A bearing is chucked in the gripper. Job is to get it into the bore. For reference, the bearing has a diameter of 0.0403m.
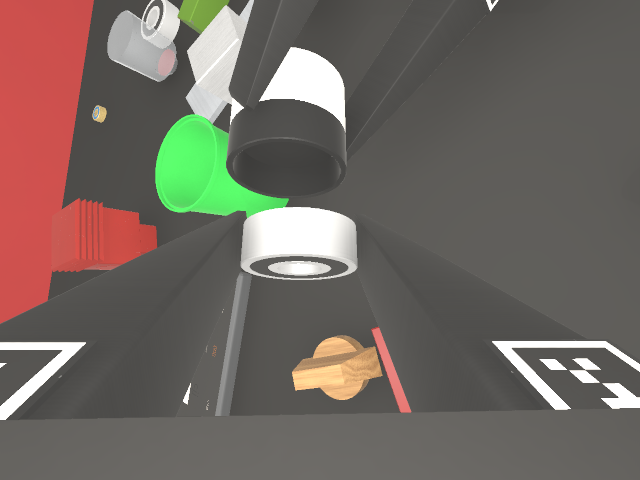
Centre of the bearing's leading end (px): x=300, y=229
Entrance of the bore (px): x=287, y=173
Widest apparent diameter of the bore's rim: 108 px
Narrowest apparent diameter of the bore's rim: 54 px
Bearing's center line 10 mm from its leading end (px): x=299, y=256
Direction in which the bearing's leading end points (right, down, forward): [0.00, -0.95, 0.31]
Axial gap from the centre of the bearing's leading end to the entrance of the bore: 23.6 mm
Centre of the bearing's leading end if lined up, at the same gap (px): x=285, y=230
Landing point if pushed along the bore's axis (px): x=301, y=172
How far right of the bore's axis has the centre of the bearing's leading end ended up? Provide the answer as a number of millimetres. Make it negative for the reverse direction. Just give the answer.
5.4
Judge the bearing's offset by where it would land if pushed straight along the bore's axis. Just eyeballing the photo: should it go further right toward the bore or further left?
It should go further left.
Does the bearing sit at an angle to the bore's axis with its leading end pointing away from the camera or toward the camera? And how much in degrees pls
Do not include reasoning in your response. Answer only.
0°
